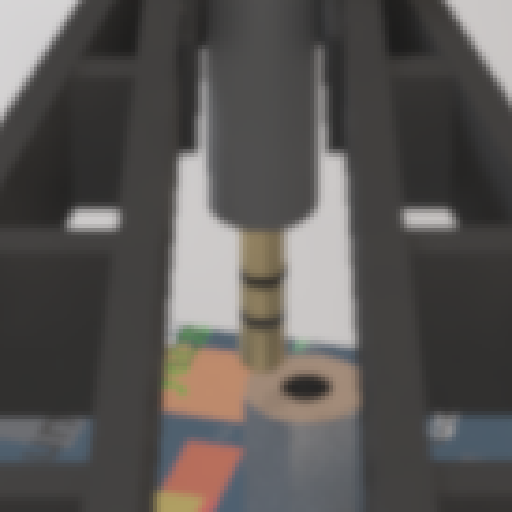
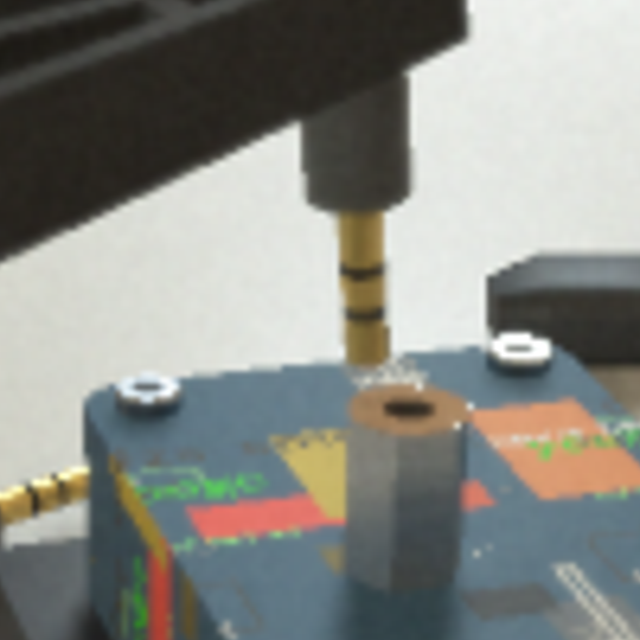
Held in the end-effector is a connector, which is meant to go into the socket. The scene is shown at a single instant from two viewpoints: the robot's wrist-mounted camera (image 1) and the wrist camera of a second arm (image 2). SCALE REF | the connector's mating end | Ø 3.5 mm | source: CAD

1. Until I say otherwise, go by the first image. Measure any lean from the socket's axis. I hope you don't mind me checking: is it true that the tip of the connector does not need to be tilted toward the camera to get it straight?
No

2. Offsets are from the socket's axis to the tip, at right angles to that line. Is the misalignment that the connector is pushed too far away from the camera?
No

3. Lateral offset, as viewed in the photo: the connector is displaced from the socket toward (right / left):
Left

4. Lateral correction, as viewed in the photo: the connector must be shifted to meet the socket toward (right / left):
Right
